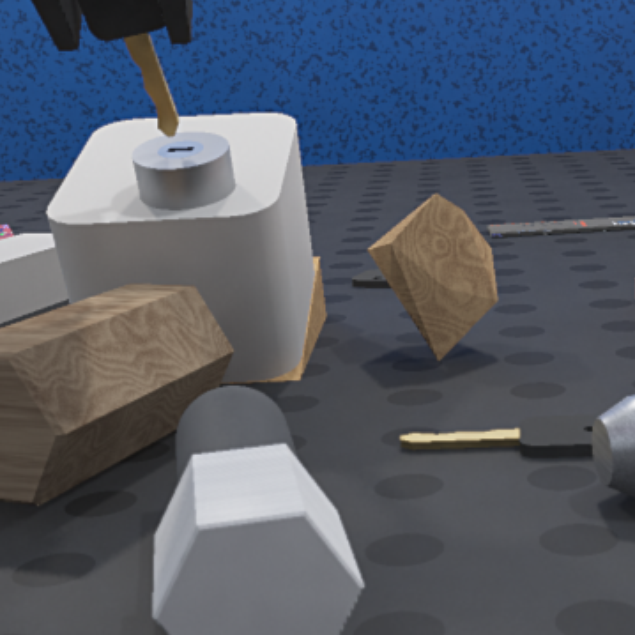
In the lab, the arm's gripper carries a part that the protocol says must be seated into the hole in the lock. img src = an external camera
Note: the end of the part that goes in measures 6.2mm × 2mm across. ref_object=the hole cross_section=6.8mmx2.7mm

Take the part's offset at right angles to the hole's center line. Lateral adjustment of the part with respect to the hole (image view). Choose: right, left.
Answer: Right
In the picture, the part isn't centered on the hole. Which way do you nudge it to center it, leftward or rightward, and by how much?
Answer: Rightward, 1.6 mm
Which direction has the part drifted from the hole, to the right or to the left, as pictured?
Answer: It has drifted to the left.
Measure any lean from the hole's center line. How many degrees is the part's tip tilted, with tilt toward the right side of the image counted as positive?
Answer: 9°
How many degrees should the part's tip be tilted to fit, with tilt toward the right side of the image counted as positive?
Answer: -9°
